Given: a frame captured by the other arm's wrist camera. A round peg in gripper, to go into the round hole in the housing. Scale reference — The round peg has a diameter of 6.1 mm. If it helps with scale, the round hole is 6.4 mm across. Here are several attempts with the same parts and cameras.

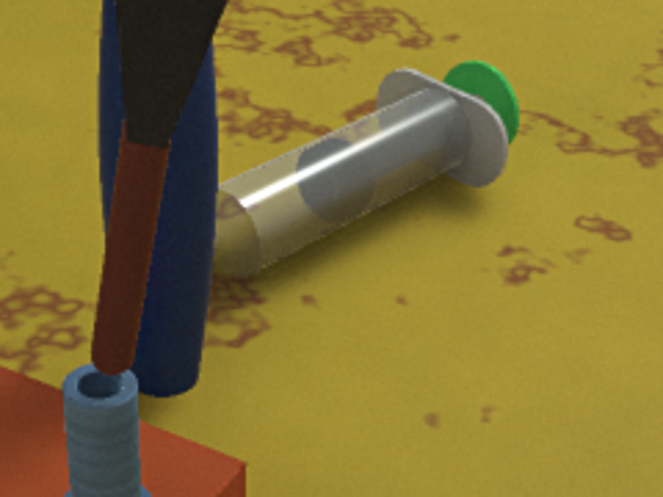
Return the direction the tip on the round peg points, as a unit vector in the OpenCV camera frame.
[-0.23, 0.74, 0.63]

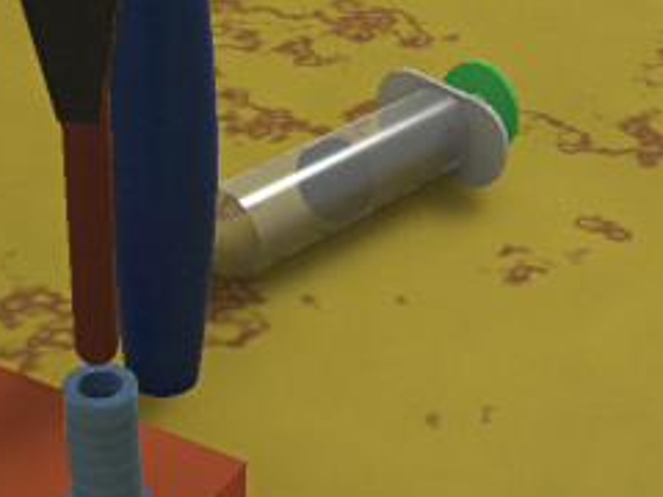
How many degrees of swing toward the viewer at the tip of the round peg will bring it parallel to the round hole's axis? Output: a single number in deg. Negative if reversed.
-1
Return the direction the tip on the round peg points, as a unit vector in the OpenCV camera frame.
[-0.08, 0.77, 0.63]

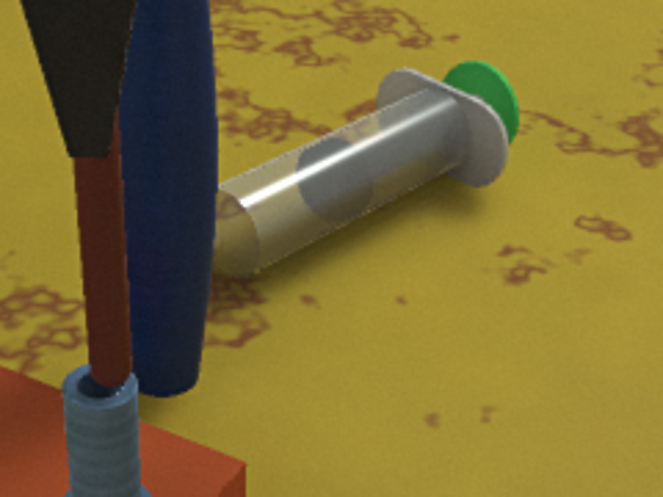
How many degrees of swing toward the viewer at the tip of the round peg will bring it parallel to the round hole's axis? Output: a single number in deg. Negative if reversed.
0
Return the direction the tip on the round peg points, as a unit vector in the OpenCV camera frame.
[-0.06, 0.77, 0.64]

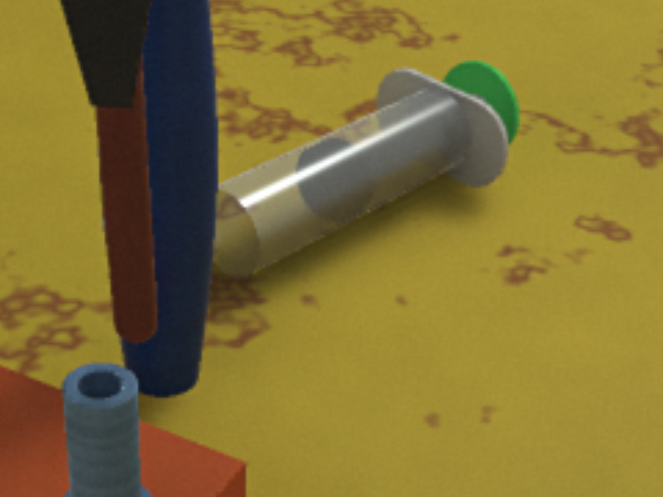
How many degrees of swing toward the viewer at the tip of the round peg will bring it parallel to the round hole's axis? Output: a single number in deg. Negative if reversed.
2
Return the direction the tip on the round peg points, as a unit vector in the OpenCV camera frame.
[-0.05, 0.73, 0.68]

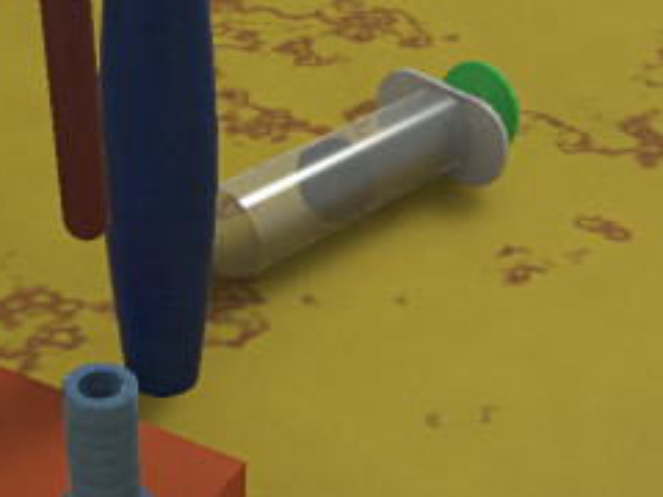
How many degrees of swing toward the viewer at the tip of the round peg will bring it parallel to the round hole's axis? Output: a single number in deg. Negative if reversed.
-8
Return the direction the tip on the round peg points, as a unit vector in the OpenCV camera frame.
[-0.02, 0.84, 0.54]

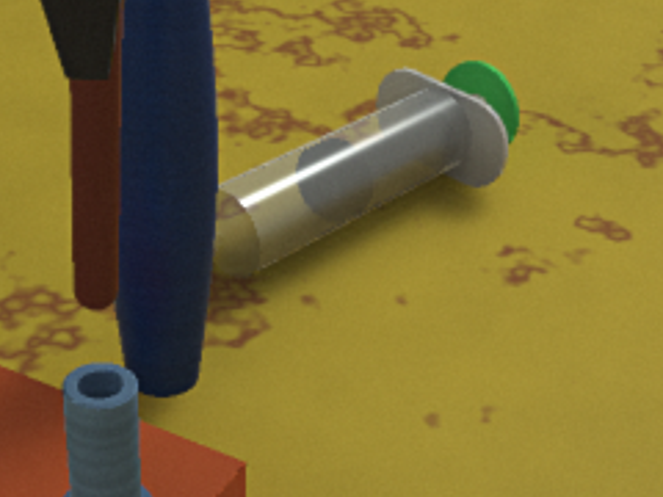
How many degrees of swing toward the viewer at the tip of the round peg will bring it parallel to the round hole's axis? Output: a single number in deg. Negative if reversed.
7
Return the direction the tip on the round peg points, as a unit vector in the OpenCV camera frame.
[-0.14, 0.68, 0.72]

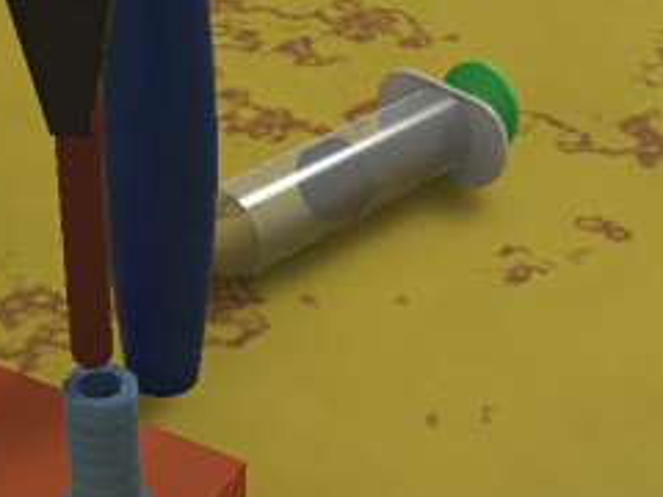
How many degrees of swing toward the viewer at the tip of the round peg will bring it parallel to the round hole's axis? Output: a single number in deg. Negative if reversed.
0
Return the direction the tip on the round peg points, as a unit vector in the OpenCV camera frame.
[-0.08, 0.77, 0.64]

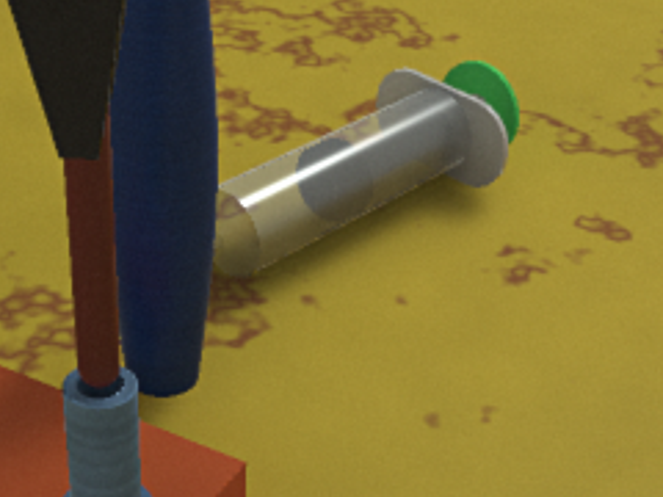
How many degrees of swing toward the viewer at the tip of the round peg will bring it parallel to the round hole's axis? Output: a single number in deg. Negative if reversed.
0
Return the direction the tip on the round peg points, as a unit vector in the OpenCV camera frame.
[-0.08, 0.76, 0.64]
